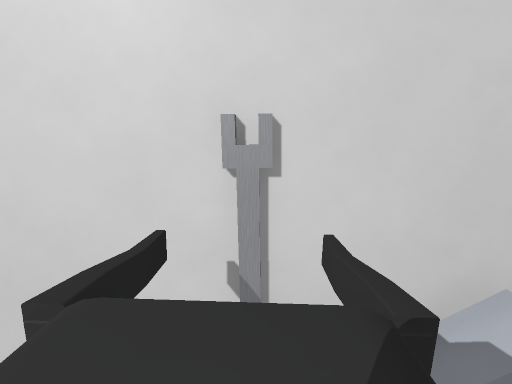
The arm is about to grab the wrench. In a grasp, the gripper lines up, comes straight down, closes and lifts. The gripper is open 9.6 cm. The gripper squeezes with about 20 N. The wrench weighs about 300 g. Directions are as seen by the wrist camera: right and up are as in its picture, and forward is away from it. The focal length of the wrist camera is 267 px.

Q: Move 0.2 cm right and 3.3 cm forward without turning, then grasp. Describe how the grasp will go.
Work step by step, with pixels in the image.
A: Open fingertips: (184, 236) and (313, 240)
Their height above the table: 1.8 cm
Way in: clear.
Between the pads: nothing. They close 0.8 cm short of it.
Answer: The fingers miss it, and close on air.
